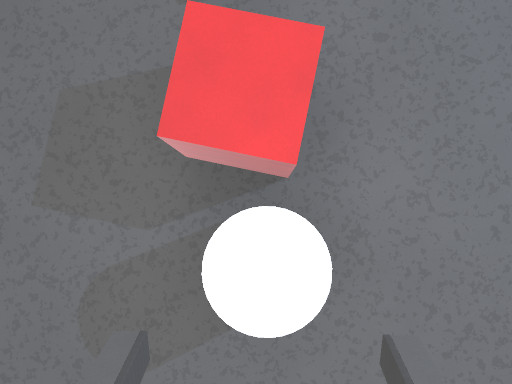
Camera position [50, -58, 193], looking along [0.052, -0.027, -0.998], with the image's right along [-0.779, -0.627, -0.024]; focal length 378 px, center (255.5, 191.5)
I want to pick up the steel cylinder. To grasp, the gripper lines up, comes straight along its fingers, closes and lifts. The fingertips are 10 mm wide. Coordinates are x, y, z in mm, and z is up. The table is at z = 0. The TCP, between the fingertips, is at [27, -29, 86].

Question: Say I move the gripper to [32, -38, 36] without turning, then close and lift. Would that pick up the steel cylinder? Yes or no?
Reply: Yes

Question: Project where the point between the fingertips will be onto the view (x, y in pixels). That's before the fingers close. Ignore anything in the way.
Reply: [270, 277]
